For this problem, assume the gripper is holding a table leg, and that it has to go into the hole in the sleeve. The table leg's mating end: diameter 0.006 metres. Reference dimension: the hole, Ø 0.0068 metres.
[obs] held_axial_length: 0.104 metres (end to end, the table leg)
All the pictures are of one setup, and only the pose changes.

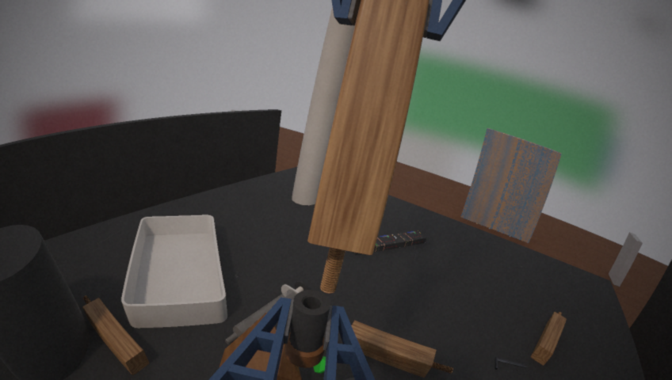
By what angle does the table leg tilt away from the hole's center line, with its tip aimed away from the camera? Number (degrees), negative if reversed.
-8
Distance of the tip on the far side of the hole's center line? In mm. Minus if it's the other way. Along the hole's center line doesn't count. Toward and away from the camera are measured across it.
+3.4
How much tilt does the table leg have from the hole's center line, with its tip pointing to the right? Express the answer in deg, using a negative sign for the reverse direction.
-3
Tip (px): (327,289)
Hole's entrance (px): (312,301)

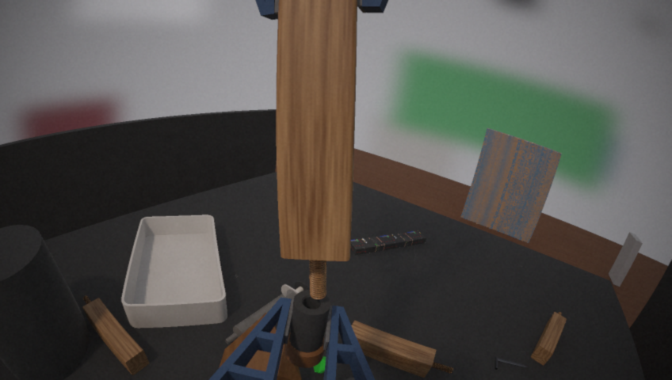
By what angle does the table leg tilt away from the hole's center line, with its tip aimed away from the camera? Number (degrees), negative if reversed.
-2
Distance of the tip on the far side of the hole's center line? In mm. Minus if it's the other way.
+0.5
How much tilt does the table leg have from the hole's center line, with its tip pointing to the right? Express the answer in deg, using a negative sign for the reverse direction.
+8
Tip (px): (318,294)
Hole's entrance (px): (312,301)

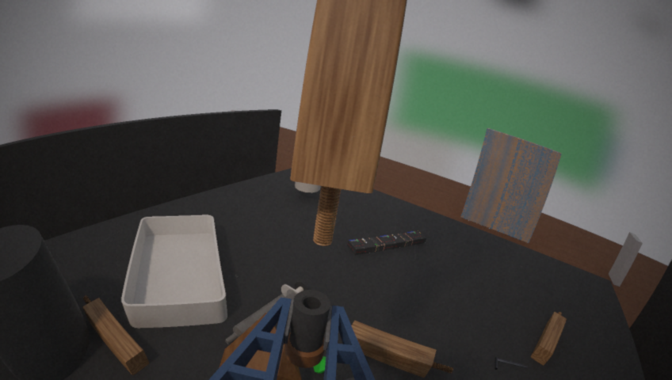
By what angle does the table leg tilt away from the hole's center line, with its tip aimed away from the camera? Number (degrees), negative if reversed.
0
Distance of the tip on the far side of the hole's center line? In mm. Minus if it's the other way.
-3.4
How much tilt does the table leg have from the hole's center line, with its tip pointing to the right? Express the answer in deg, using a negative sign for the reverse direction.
0
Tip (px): (322,241)
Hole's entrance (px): (312,301)

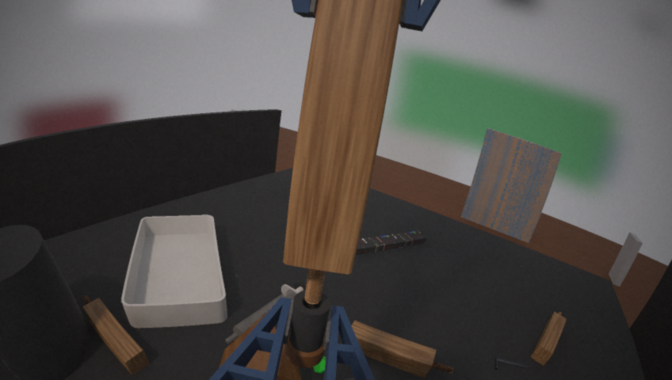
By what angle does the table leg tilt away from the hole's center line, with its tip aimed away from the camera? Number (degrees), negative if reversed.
0
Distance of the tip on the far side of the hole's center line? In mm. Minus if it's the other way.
0.0
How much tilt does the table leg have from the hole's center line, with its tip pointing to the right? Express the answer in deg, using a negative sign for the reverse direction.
0
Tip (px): (312,299)
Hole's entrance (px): (312,301)

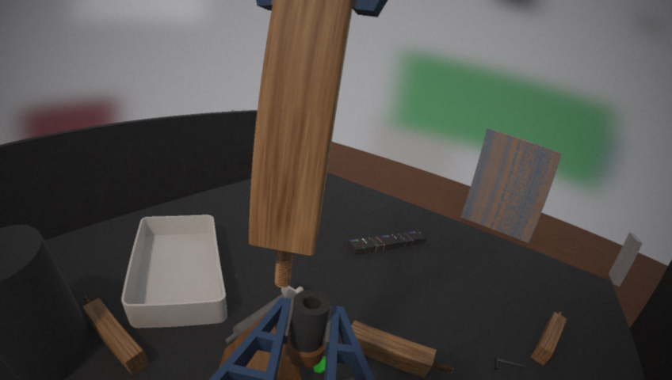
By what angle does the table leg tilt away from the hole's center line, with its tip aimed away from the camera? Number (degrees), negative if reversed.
0
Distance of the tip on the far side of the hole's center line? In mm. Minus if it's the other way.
+4.7
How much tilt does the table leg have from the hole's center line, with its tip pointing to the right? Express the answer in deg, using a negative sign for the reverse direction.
0
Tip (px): (282,283)
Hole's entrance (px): (312,301)

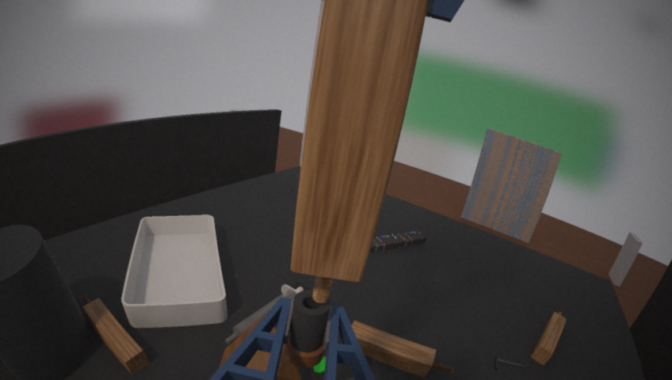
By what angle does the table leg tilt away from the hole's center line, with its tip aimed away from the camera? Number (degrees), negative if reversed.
+8
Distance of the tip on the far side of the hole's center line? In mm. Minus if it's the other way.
-0.6
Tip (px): (320,297)
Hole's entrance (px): (312,301)

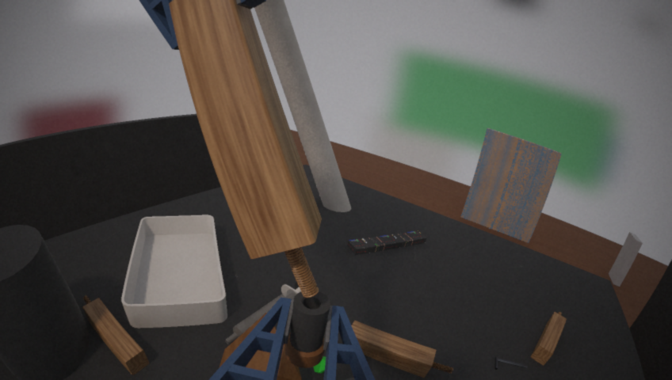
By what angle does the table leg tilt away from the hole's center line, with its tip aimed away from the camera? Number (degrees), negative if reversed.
-7
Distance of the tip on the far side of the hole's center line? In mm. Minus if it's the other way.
-3.9
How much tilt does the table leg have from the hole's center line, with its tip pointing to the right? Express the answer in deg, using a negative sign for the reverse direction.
+27
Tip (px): (310,292)
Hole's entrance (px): (312,301)

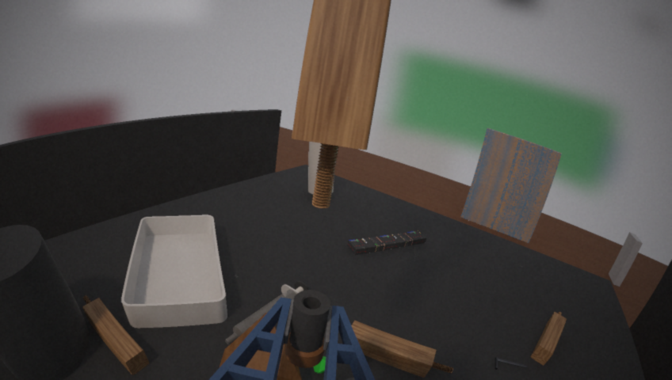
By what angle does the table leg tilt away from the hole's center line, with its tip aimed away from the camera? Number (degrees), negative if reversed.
-2
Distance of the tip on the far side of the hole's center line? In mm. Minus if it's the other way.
+5.7
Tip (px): (320,205)
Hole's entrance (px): (312,301)
